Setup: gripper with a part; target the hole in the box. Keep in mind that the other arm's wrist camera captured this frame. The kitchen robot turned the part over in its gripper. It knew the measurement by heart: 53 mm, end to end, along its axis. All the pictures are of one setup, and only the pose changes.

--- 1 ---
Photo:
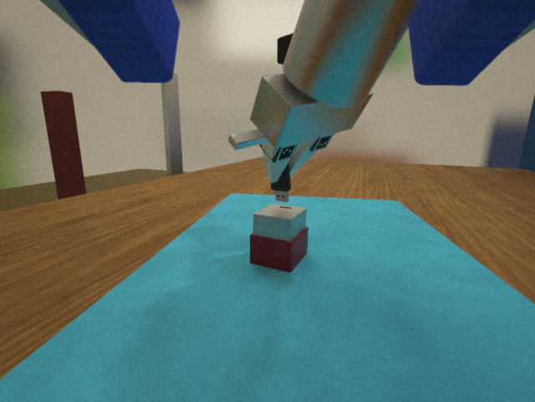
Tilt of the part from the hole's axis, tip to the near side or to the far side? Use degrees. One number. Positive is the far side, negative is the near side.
14
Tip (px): [282, 200]
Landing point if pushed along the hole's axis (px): [282, 207]
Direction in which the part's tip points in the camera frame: [0.12, 0.88, 0.46]

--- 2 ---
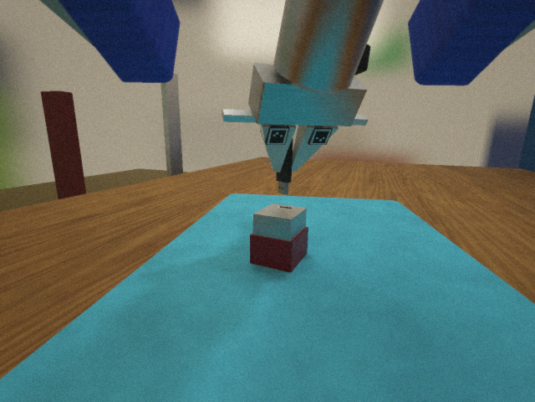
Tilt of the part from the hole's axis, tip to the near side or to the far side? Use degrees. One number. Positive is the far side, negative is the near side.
-1
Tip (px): [283, 193]
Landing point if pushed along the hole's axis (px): [282, 204]
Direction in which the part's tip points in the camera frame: [-0.03, 0.98, 0.21]

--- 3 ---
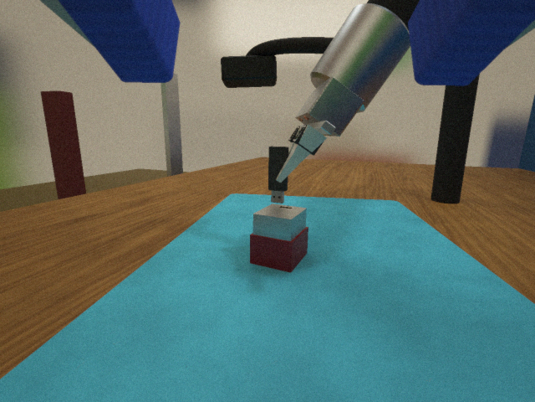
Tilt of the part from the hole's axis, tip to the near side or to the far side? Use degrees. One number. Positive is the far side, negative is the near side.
0
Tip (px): [277, 202]
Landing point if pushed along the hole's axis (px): [277, 204]
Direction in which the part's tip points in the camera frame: [-0.01, 0.97, 0.24]

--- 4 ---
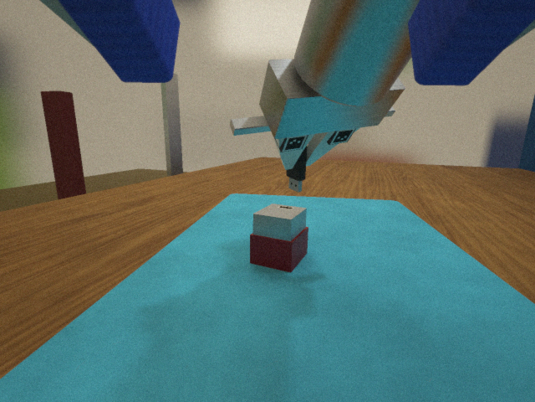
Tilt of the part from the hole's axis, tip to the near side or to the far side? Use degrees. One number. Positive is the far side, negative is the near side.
15
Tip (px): [295, 189]
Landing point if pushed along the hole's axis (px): [294, 209]
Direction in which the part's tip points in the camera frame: [0.01, 0.88, 0.48]

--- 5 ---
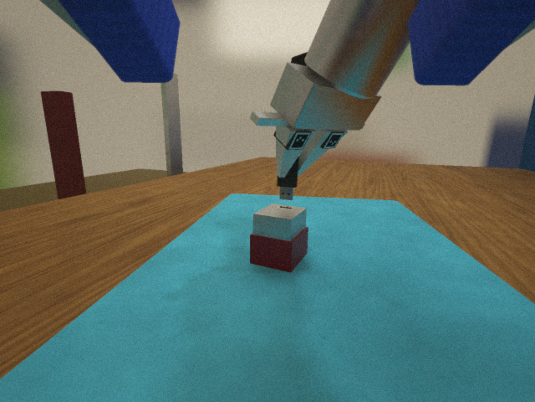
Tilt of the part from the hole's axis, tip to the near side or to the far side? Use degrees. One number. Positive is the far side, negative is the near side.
-5
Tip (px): [286, 199]
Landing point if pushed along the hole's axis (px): [285, 207]
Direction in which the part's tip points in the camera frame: [-0.05, 0.99, 0.16]

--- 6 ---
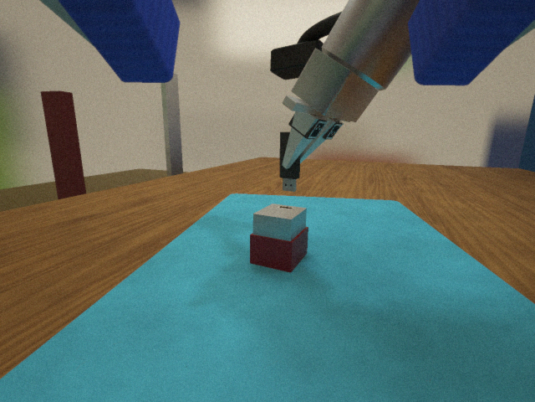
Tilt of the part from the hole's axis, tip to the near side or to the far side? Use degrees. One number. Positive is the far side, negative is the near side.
1
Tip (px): [289, 190]
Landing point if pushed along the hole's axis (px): [288, 207]
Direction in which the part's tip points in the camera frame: [0.00, 0.97, 0.25]

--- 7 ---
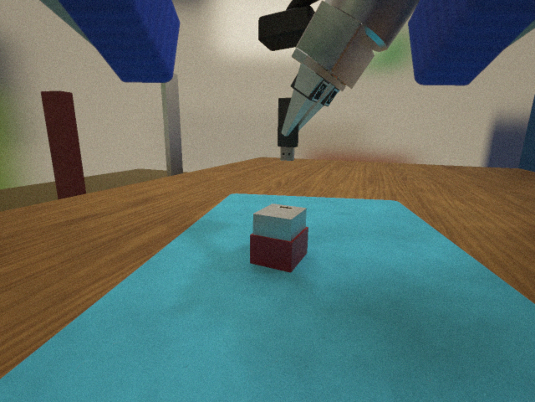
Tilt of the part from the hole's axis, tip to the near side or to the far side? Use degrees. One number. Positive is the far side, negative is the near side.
0
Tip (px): [287, 160]
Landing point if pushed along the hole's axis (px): [285, 207]
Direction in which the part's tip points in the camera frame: [-0.01, 0.97, 0.24]

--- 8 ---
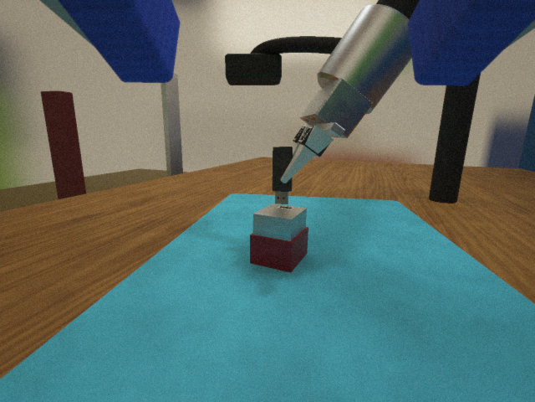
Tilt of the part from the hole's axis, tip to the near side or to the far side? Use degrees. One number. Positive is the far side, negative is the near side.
-9
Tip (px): [281, 204]
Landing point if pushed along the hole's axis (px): [281, 206]
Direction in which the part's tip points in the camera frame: [-0.01, 1.00, 0.07]
